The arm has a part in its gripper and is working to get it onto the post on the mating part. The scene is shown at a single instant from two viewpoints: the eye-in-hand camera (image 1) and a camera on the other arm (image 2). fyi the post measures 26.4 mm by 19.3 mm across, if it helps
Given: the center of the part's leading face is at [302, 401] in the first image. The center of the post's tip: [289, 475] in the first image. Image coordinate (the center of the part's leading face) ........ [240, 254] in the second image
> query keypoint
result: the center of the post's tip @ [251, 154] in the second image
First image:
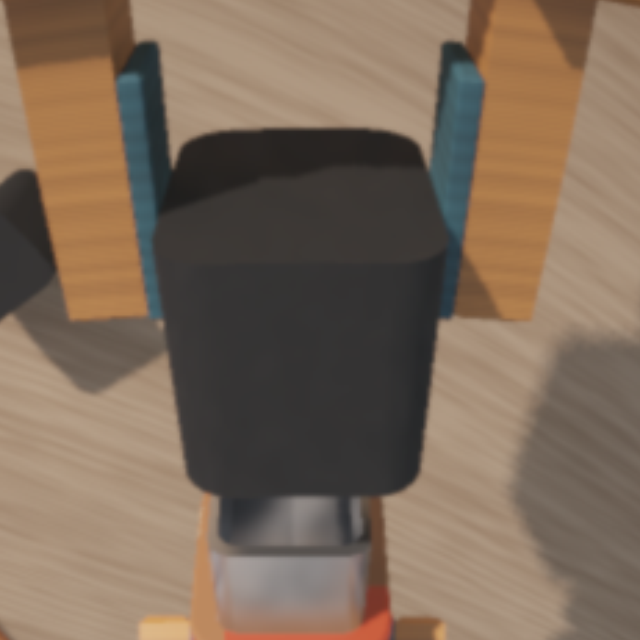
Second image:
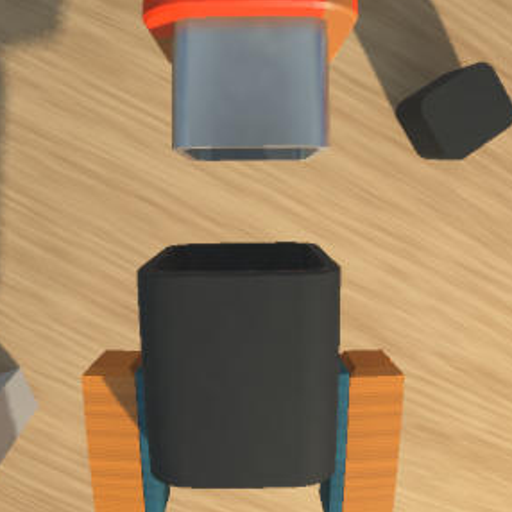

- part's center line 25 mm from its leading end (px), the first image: [300, 199]
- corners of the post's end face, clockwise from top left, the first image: [218, 408], [362, 407], [373, 556], [204, 557]
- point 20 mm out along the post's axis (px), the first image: [287, 346]
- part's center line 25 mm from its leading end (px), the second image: [243, 423]
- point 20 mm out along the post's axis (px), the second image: [252, 297]
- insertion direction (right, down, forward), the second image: [-0.01, -1.00, -0.07]
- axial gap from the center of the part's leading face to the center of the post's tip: 13.7 mm
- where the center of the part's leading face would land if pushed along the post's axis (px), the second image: [239, 154]
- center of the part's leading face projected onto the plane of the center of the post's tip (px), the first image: [303, 486]
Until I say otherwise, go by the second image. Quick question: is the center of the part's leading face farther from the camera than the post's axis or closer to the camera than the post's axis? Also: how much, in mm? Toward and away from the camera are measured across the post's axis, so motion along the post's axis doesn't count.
closer, 1.9 mm
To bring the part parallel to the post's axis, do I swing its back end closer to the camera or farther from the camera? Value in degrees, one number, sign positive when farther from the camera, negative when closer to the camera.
-1
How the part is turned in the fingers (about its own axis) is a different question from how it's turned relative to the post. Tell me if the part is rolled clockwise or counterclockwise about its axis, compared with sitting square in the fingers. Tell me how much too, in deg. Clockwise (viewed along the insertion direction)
0 degrees
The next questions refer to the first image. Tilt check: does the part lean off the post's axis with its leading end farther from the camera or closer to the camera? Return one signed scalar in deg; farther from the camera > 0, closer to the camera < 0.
-1
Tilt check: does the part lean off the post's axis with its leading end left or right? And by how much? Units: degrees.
0 degrees
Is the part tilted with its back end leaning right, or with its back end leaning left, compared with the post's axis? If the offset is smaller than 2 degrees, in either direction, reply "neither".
neither
